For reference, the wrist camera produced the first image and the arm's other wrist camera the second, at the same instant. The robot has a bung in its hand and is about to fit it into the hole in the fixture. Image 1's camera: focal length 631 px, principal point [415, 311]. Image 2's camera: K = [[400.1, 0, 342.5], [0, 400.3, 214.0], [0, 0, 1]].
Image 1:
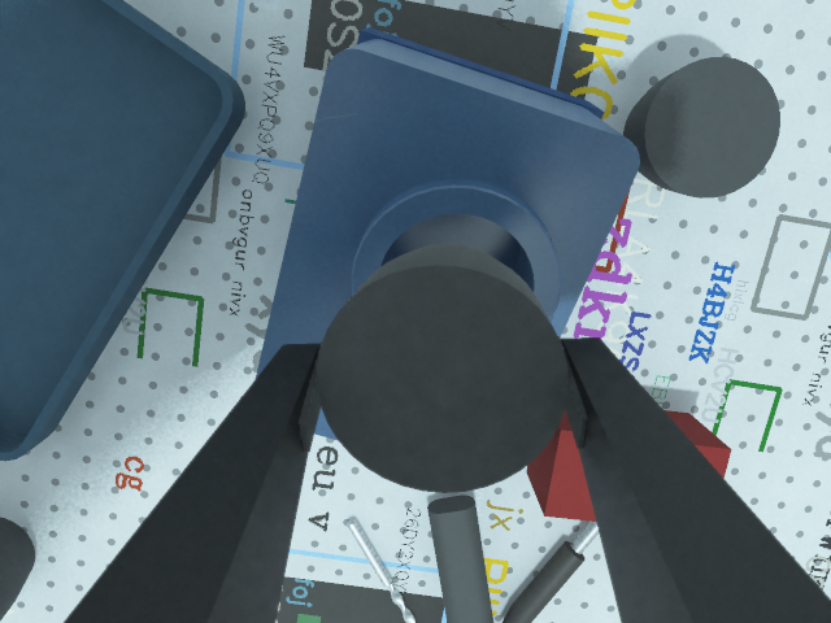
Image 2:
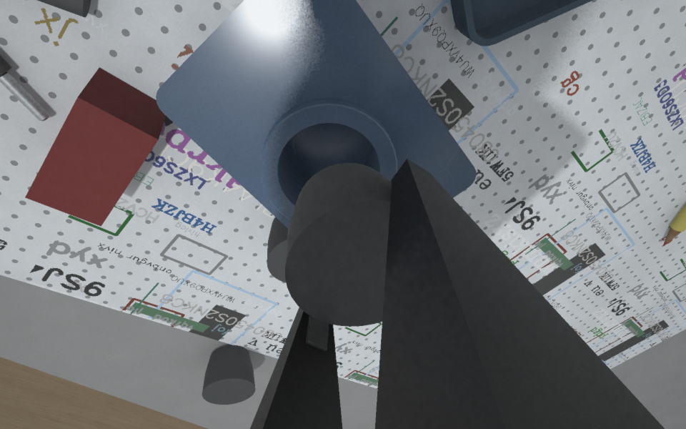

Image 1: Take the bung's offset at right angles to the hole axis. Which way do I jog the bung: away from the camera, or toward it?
away

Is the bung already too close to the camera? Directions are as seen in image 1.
Yes

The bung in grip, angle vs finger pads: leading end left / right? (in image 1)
right

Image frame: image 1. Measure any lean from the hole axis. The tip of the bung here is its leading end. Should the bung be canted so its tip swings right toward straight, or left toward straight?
Left

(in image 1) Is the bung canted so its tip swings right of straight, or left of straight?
Right

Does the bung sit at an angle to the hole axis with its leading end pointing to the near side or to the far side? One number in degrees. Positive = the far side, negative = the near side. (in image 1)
6

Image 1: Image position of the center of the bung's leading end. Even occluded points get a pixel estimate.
[448, 317]

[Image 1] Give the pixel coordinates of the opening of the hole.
[455, 289]

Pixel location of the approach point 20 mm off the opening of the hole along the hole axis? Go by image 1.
[456, 337]

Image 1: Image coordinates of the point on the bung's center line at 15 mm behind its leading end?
[443, 354]

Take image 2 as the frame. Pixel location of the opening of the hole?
[329, 173]

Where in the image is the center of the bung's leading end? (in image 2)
[345, 208]

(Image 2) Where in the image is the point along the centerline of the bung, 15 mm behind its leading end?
[355, 241]

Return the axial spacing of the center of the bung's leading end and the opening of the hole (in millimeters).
20 mm

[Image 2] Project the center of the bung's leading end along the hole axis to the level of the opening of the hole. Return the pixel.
[342, 175]

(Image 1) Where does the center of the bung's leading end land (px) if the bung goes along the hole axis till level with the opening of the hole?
[448, 271]
